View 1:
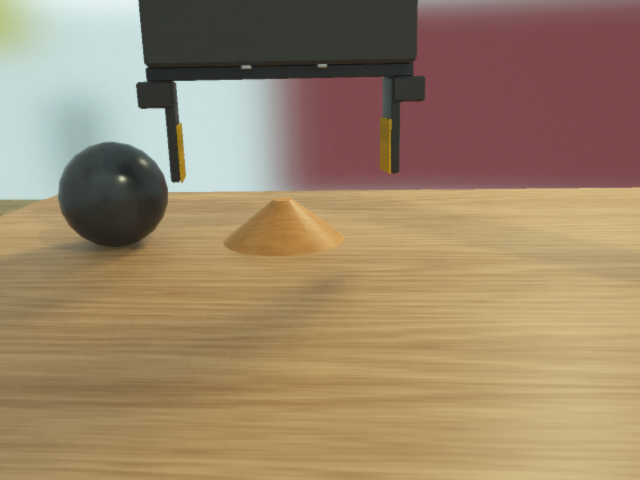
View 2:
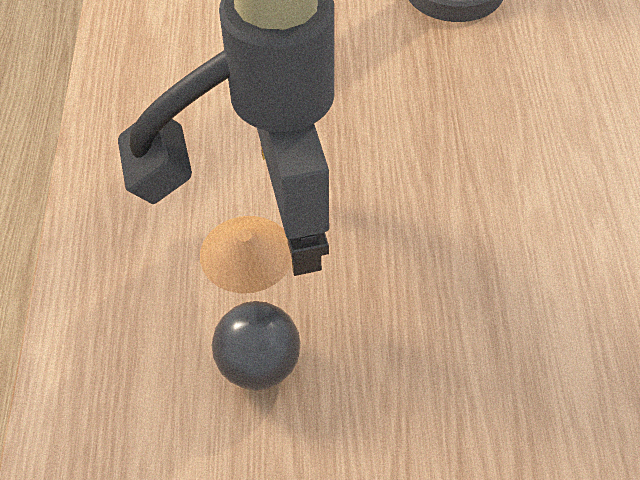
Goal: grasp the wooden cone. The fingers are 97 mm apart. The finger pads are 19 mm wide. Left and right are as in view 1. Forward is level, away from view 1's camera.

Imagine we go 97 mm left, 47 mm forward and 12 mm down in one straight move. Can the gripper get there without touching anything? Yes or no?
No
